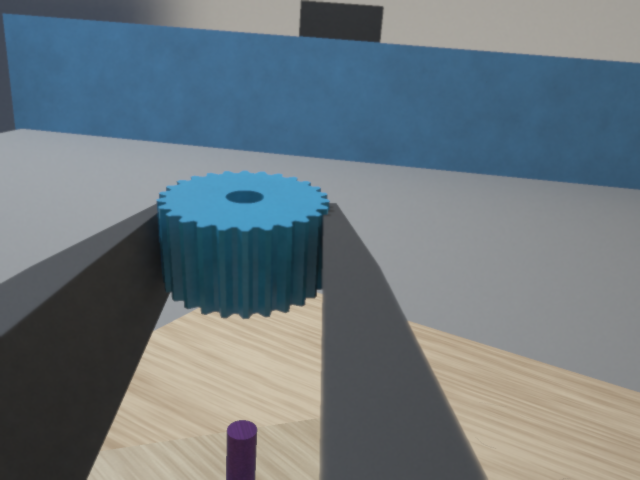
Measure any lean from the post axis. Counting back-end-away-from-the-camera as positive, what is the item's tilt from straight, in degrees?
-5.1 degrees
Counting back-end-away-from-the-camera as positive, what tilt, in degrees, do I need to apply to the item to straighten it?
5.1 degrees
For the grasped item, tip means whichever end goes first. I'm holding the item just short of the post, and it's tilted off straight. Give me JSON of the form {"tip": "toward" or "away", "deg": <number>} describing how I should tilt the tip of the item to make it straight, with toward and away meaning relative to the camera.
{"tip": "toward", "deg": 5.1}
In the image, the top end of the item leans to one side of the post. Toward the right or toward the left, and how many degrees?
Toward the left, 1.8°
